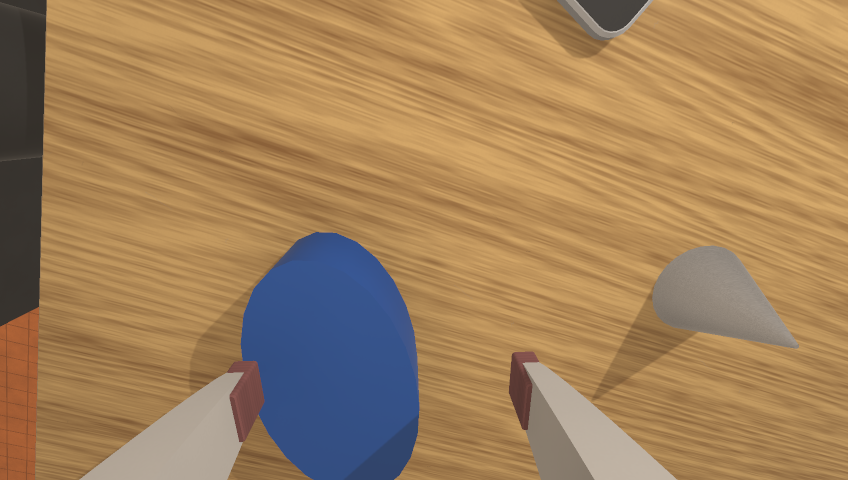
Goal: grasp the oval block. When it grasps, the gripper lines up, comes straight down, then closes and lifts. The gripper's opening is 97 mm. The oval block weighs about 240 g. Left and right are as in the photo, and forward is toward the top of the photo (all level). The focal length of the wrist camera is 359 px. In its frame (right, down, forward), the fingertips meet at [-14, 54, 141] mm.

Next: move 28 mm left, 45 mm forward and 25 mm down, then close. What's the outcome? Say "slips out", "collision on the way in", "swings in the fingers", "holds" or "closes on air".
slips out

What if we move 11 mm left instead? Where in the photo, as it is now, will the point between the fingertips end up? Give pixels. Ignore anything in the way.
[358, 378]

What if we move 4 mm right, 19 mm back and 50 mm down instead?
[401, 342]
